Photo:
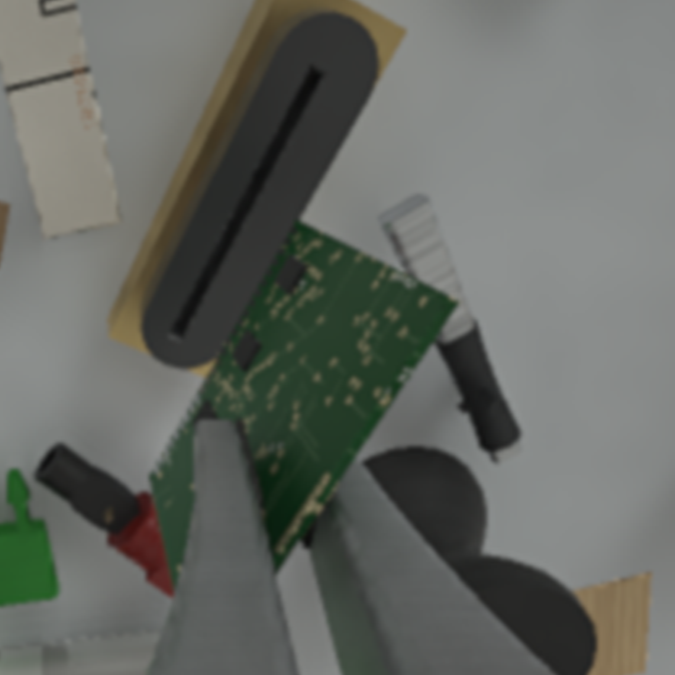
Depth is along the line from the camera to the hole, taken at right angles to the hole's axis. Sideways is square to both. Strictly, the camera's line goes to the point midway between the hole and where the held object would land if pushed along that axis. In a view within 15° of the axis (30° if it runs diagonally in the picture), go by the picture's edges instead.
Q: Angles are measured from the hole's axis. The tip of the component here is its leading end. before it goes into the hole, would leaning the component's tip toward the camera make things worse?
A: no

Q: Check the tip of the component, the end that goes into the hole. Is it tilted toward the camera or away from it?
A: Away from it

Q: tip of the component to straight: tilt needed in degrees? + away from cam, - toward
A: -8°

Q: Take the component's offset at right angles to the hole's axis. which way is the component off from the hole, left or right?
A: left

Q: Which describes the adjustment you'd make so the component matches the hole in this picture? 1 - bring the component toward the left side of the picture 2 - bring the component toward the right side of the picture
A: 2

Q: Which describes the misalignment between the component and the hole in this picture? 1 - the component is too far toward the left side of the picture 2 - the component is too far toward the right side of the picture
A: 1

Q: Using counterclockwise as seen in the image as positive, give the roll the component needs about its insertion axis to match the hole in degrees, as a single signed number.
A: 3

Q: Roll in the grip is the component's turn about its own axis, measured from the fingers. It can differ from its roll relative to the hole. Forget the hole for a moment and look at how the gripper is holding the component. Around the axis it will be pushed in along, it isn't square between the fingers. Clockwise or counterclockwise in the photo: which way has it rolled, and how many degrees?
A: clockwise, 29 degrees

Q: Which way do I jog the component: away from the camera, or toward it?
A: toward

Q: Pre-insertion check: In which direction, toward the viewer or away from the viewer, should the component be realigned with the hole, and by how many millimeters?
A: Toward the viewer, 16.5 mm

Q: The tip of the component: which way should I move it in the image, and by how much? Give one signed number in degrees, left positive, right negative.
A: -6°

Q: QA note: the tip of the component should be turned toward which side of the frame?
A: Right
